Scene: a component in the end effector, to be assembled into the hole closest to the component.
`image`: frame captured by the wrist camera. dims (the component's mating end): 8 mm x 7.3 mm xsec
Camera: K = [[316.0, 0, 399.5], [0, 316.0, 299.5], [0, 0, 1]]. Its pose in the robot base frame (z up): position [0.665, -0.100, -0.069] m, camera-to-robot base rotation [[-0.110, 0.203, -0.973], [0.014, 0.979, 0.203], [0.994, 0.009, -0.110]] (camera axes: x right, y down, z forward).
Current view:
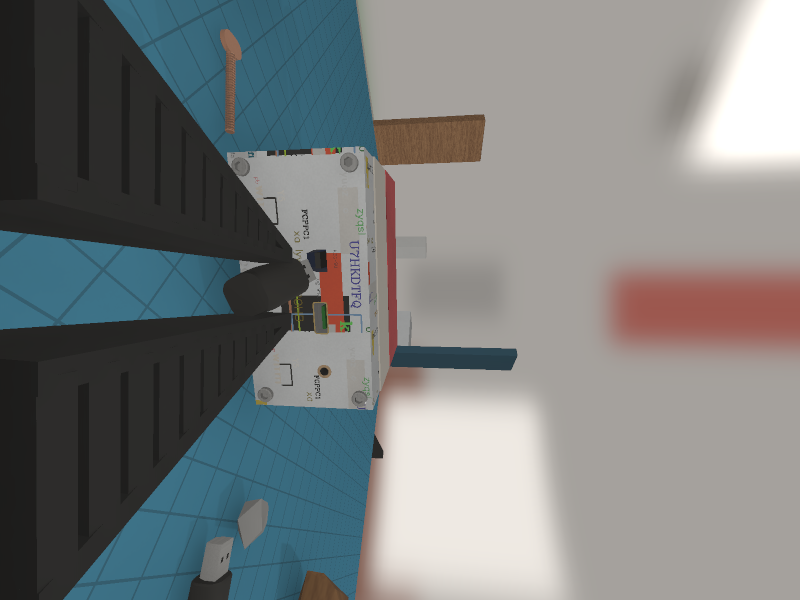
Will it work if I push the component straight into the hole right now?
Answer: Not yet. Tilt the component's back end 3° up in the image, pivoting on its tip. Twist it 20° clockwise, as seen from its back end. Move the component 2.9 mm up in the image and 2.8 mm toward the camera. Then guide it straight in.

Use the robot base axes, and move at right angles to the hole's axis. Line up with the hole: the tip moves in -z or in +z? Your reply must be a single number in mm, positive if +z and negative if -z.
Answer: +2.0

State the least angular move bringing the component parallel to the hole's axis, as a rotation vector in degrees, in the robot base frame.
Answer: [0, 0, -3]

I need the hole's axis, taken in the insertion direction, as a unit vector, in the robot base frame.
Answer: [-1.00, 0.00, 0.00]
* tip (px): (303, 272)
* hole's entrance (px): (316, 260)
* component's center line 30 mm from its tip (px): (261, 289)
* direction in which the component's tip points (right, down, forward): [0.10, -0.25, 0.96]
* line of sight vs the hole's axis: 21°
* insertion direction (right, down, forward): [0.11, -0.20, 0.97]
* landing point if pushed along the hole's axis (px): (312, 269)
